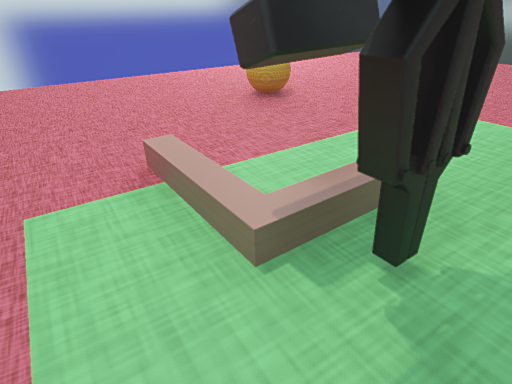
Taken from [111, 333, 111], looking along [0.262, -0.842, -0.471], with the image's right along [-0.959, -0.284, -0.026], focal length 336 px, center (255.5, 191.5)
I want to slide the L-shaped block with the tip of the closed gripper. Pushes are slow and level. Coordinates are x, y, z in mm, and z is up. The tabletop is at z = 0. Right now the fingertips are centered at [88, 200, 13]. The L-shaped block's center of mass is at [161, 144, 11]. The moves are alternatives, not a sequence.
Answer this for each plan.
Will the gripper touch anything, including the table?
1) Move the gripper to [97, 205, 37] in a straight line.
No.
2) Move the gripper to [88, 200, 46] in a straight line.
No.
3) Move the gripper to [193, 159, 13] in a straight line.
Yes.
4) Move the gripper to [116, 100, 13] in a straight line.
Yes.
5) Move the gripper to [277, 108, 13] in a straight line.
Yes.
